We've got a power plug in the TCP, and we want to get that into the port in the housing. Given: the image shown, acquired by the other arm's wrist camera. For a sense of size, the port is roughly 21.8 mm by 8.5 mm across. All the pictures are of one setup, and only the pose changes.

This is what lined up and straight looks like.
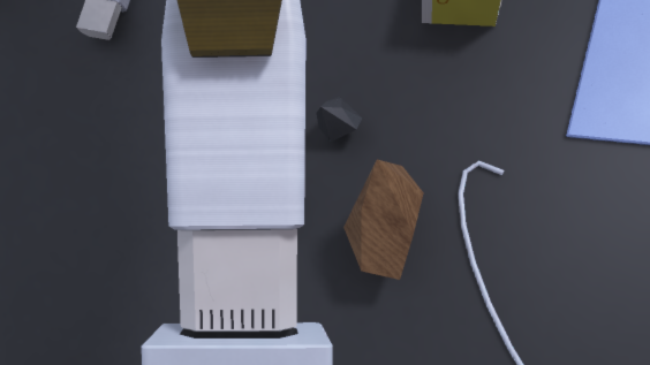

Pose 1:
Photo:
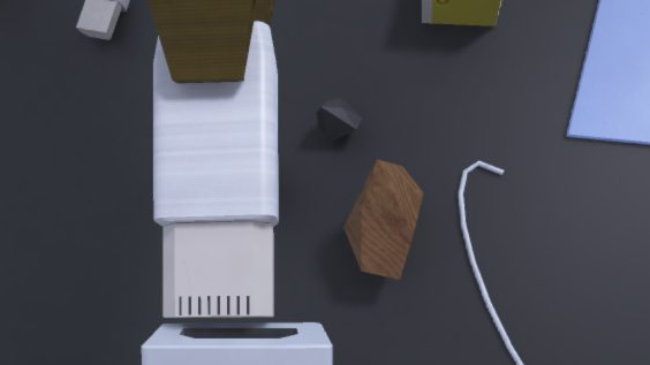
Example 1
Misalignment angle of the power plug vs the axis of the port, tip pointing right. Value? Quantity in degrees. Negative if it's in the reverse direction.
-1

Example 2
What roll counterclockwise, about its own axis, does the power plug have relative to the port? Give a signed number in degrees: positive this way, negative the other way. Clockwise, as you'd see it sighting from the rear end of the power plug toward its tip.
-5

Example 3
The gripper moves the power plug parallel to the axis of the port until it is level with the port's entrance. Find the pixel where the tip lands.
(218, 327)

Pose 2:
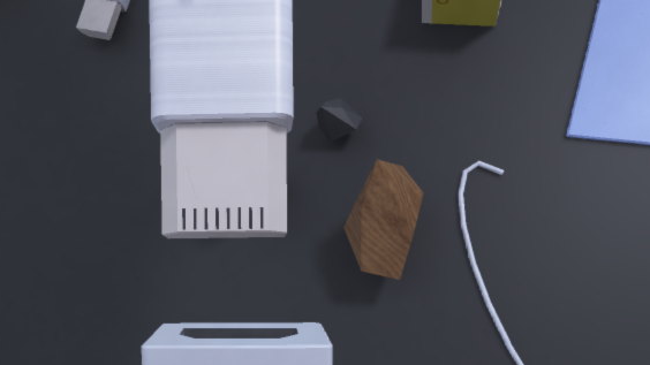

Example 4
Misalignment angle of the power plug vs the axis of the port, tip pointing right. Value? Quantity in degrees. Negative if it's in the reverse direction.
0

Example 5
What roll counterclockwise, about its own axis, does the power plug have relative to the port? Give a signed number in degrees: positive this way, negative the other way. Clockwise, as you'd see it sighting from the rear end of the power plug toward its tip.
0

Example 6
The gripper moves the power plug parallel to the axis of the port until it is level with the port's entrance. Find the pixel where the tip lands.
(226, 337)

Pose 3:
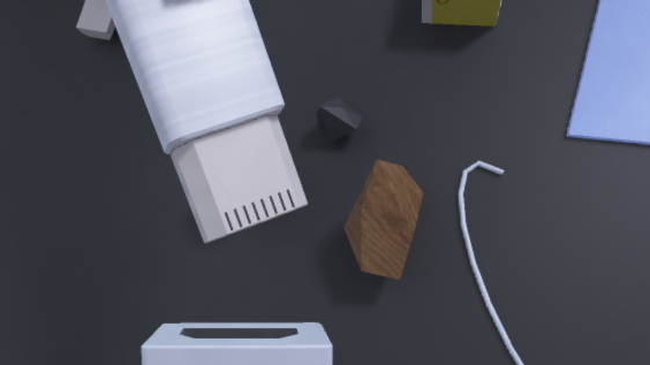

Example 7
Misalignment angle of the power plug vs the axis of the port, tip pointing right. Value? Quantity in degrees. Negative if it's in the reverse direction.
20

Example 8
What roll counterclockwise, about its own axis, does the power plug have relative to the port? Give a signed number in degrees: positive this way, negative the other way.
18

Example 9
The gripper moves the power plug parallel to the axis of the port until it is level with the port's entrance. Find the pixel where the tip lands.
(259, 323)

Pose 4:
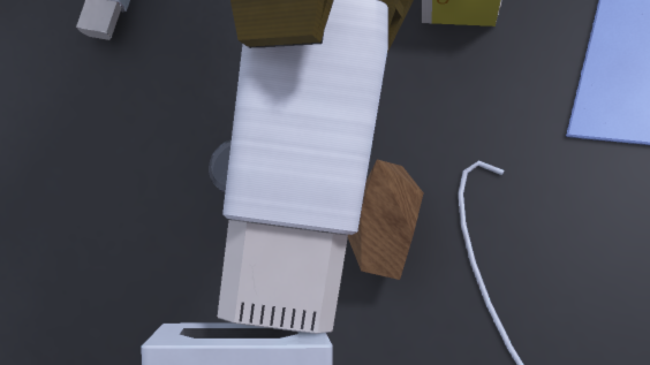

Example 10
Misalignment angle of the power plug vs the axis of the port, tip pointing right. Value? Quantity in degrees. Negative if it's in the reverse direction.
-8

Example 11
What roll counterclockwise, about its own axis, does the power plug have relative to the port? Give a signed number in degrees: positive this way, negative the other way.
2

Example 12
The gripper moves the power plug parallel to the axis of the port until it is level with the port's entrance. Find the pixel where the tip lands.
(274, 332)

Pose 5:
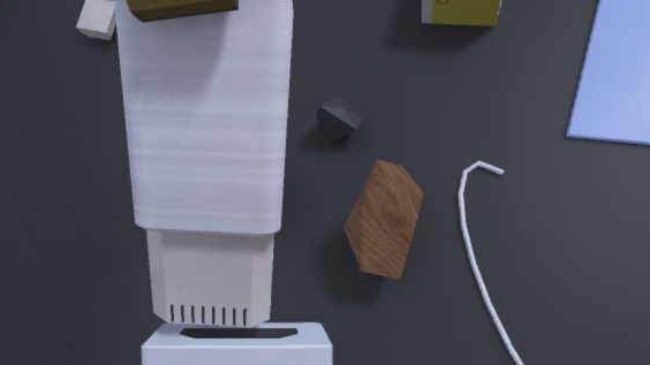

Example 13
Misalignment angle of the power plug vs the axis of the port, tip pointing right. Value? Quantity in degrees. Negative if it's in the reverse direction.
-1

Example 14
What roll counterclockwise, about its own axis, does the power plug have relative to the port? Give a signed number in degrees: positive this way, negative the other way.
-2

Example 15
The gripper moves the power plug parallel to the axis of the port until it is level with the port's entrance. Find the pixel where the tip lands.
(212, 333)

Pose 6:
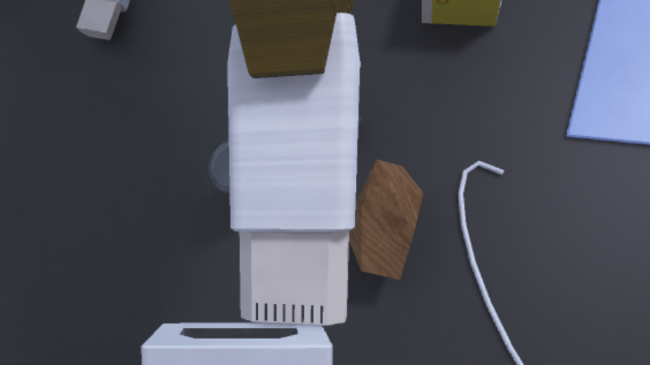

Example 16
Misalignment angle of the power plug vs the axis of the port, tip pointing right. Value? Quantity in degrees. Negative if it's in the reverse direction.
0

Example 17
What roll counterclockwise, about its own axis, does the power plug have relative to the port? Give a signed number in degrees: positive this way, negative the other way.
-13

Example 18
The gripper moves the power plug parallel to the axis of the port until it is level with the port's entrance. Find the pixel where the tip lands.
(292, 322)

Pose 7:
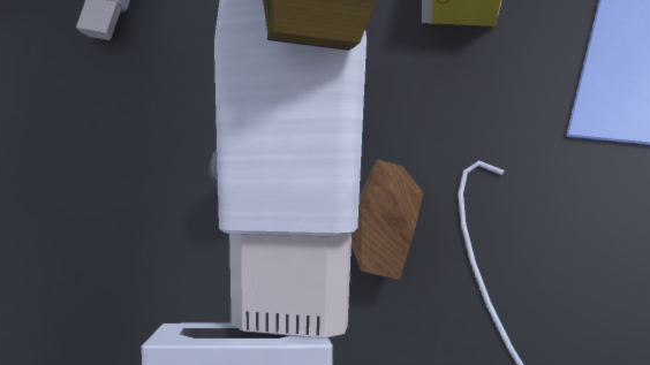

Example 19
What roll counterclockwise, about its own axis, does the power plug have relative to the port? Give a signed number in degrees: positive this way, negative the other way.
-15

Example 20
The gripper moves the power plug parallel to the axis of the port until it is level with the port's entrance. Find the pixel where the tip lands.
(287, 332)
